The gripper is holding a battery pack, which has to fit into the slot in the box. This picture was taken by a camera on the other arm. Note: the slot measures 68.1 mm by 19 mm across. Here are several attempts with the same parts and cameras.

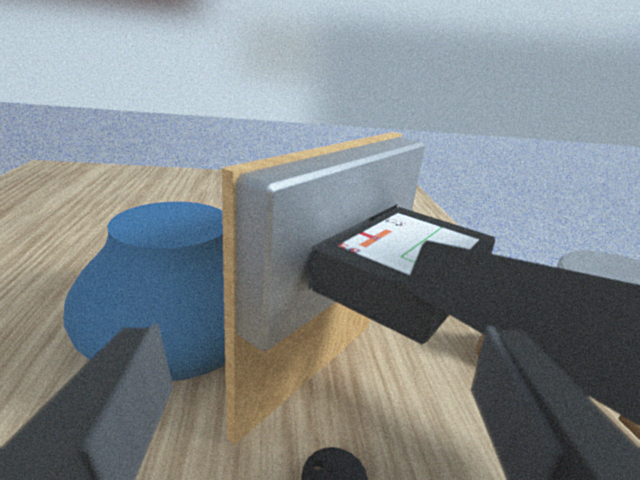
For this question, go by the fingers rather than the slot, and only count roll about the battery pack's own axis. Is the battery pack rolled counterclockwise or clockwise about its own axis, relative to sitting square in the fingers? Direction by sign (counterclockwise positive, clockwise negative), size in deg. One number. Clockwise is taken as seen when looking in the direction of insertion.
+29
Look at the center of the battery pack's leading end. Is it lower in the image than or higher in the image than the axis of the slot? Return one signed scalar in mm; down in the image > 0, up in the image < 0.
0
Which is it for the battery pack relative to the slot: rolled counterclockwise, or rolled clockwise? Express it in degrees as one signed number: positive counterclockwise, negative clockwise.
0
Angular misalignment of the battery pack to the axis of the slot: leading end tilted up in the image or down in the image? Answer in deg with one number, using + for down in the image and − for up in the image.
0
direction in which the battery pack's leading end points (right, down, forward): [-0.79, -0.32, 0.52]
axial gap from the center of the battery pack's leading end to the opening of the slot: 1 mm

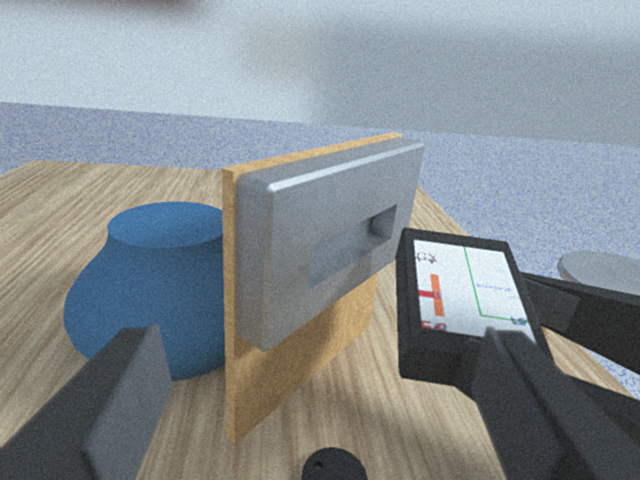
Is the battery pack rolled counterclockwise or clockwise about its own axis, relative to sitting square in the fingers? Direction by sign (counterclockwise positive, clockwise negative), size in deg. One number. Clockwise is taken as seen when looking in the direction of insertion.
+12
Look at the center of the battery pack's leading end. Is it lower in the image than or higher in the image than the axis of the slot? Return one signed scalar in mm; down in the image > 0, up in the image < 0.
+13
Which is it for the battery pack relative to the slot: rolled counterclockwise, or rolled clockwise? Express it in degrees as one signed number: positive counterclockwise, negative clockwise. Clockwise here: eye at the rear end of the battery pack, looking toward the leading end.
+12
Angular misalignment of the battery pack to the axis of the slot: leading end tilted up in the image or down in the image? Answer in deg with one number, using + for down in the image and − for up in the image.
+14
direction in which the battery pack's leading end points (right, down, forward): [-0.99, -0.14, 0.05]
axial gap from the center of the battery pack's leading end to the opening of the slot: 27 mm

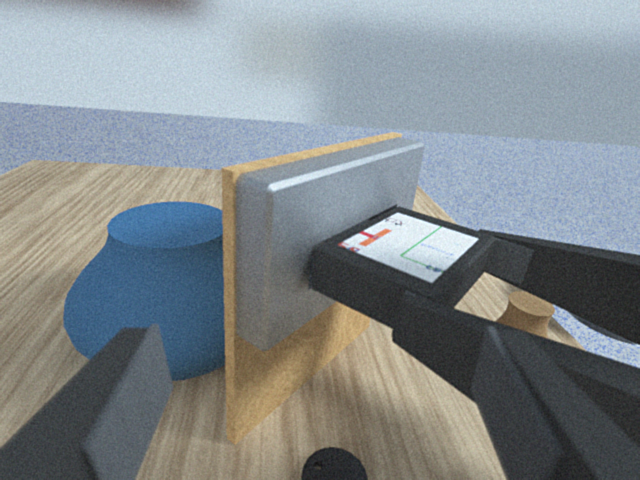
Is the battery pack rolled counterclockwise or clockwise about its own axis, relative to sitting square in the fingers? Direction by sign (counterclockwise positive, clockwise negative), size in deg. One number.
0
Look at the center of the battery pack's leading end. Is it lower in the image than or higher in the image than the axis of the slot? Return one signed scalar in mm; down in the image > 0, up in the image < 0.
0
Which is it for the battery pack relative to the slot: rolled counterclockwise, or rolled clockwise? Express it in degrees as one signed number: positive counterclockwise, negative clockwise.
0
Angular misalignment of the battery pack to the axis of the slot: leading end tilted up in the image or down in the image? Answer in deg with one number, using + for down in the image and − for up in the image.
0
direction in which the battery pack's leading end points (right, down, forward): [-0.79, -0.32, 0.52]
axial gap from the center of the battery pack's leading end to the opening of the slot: 0 mm

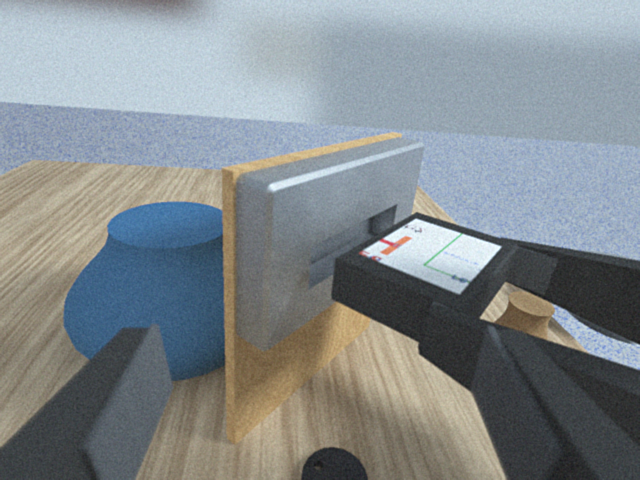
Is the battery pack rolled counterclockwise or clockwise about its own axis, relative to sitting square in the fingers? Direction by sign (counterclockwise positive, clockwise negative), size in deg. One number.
+1
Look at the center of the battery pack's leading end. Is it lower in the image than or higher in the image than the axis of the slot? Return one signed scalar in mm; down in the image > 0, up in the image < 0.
0
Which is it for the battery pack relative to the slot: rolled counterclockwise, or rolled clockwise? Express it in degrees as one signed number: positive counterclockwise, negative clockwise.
0
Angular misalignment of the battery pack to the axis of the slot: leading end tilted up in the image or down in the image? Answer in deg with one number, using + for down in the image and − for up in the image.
0
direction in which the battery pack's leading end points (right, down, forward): [-0.79, -0.32, 0.52]
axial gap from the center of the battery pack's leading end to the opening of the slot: 10 mm

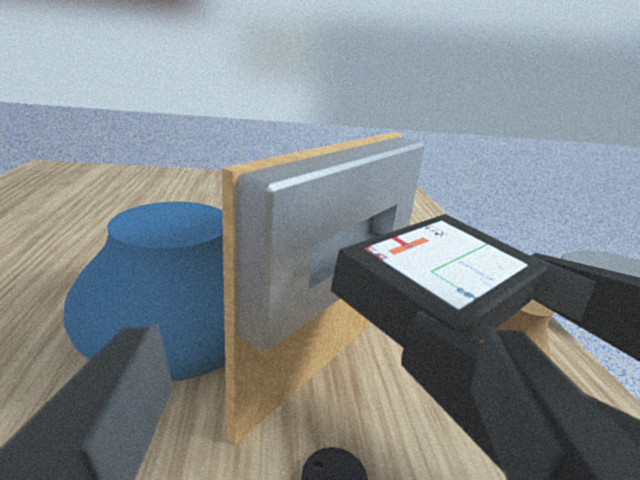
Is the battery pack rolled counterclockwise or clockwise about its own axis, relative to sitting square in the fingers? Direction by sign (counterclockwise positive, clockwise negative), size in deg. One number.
-1
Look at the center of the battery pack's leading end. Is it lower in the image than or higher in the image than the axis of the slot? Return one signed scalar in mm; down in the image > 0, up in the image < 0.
-3
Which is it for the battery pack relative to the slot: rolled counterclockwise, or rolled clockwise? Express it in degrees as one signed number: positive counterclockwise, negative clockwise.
0
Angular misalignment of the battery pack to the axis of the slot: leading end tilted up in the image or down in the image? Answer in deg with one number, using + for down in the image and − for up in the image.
-10
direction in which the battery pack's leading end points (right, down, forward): [-0.66, -0.46, 0.60]
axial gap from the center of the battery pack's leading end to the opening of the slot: 18 mm

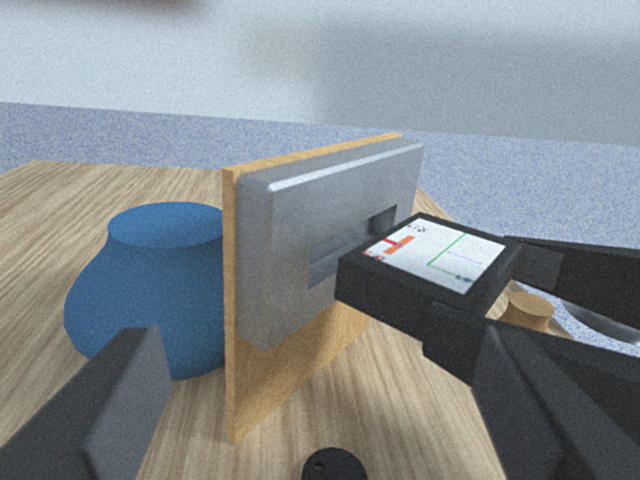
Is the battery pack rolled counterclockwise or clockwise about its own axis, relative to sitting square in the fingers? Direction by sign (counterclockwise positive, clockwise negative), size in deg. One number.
0
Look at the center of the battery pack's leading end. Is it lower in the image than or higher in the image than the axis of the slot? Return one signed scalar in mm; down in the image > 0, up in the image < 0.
-1
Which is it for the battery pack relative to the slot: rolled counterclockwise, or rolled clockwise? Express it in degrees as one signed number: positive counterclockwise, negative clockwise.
0
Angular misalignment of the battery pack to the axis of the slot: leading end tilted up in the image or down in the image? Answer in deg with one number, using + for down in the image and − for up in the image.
0
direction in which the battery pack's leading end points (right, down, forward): [-0.79, -0.32, 0.52]
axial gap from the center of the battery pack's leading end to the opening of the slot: 11 mm

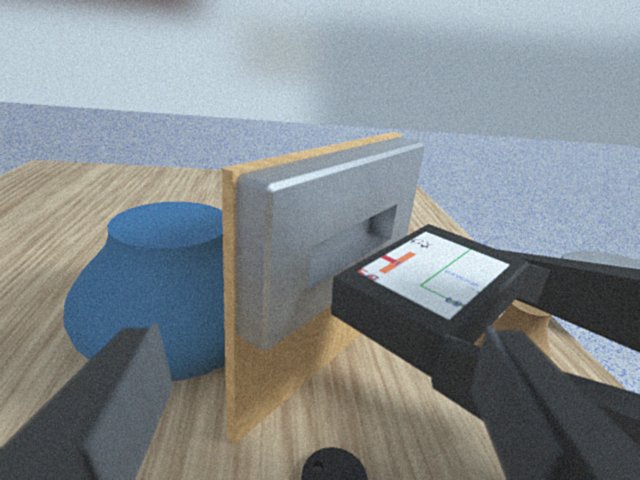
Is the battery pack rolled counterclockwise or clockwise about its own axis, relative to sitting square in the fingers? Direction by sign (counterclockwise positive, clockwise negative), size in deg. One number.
+4
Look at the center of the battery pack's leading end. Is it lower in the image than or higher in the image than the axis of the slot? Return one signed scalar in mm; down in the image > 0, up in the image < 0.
+5
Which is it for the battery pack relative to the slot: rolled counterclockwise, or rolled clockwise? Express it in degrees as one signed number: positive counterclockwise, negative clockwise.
+4
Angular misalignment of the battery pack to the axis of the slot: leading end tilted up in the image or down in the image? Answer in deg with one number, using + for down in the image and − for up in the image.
-3
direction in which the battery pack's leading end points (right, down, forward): [-0.72, -0.35, 0.60]
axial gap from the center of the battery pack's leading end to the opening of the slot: 13 mm

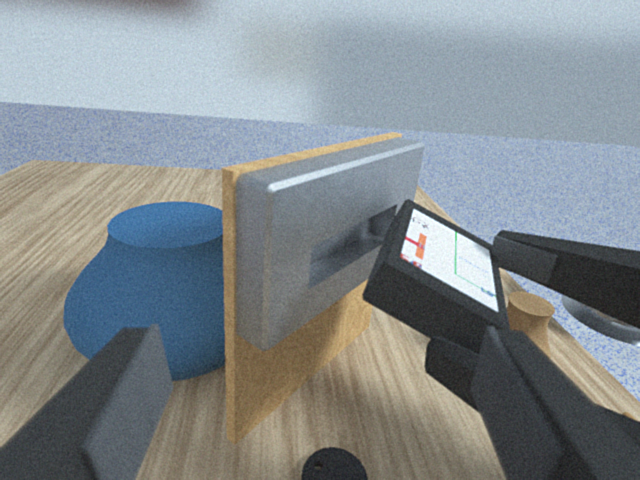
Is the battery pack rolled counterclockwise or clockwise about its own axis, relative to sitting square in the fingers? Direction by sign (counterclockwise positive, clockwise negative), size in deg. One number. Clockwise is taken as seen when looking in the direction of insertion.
-24
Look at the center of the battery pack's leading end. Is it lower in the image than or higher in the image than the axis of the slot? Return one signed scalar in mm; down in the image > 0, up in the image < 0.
-5
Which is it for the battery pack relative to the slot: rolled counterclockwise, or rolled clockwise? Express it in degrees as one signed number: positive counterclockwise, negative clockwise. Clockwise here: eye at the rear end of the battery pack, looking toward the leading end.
-2
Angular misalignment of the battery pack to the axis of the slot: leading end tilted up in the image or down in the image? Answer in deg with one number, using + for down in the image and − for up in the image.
-9
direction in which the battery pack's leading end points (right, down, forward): [-0.87, -0.49, 0.07]
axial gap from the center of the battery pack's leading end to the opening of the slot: 14 mm
